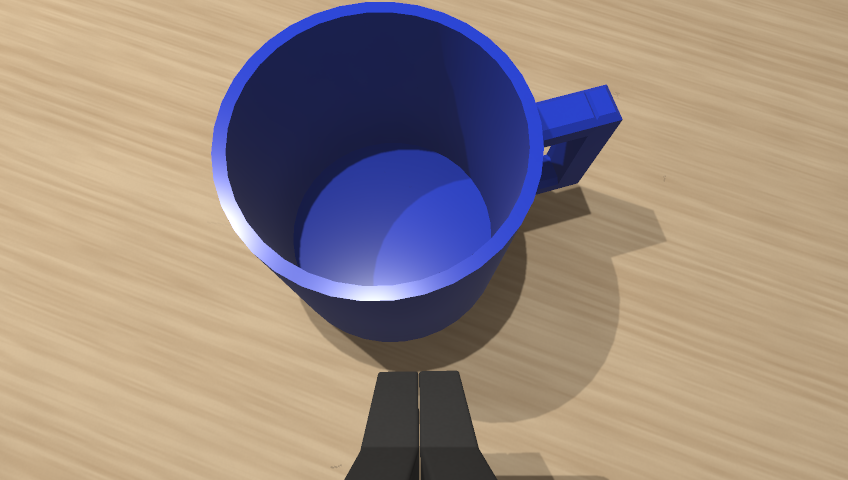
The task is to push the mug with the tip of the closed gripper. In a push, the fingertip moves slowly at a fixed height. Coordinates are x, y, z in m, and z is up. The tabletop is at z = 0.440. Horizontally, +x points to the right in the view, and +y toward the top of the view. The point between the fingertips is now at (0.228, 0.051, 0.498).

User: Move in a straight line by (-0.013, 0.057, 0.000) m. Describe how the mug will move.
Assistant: It slides, and turns clockwise by about 15° (seen from above).

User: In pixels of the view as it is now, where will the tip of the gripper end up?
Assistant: (373, 187)

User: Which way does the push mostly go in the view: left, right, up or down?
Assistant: up

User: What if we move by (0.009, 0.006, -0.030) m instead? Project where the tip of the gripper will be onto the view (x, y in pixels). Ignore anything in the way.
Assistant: (448, 380)
